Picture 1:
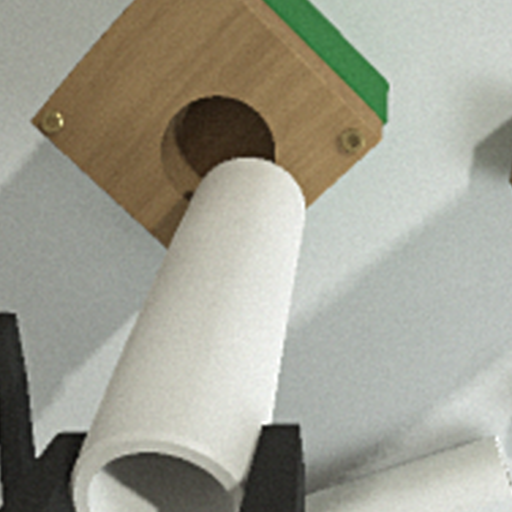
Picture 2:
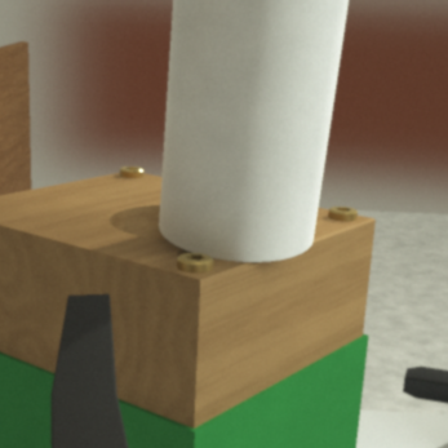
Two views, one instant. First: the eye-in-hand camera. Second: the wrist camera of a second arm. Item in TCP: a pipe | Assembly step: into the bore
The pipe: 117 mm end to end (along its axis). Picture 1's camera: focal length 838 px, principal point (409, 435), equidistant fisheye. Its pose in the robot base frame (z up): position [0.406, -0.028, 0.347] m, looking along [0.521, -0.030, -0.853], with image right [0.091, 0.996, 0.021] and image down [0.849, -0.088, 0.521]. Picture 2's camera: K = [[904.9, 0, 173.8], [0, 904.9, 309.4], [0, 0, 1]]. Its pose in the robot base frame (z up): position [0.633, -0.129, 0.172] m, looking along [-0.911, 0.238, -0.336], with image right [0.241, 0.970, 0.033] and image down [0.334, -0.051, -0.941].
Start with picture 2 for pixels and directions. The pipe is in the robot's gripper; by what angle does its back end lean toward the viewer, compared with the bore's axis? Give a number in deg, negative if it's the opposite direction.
7
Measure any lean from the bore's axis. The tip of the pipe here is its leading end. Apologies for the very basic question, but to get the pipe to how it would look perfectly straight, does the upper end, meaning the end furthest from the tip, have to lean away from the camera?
Yes
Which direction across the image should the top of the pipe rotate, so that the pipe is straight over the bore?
Left
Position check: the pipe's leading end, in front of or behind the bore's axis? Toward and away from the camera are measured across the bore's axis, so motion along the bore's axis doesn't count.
in front
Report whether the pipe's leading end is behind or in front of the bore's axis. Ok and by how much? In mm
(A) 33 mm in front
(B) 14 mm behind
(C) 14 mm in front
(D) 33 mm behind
C
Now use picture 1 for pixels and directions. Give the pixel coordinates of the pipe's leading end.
(248, 210)
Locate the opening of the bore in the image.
(217, 153)
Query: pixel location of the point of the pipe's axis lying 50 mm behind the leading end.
(220, 300)
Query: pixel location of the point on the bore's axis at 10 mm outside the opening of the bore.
(210, 161)
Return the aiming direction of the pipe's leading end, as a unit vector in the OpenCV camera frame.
[-0.04, -0.63, 0.78]
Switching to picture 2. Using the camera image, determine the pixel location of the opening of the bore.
(183, 221)
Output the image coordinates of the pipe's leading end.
(235, 230)
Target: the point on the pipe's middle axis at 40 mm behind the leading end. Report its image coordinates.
(257, 25)
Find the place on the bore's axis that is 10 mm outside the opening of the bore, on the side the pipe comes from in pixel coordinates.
(185, 175)
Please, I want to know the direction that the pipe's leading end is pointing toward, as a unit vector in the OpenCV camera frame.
[-0.07, 0.89, 0.45]
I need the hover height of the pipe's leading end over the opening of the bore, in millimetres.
2 mm
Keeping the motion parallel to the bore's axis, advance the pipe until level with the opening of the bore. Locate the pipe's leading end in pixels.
(235, 240)
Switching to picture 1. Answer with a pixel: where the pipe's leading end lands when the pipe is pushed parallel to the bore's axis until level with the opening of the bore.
(250, 208)
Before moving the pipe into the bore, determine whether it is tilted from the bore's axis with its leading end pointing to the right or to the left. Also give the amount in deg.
left, 1°
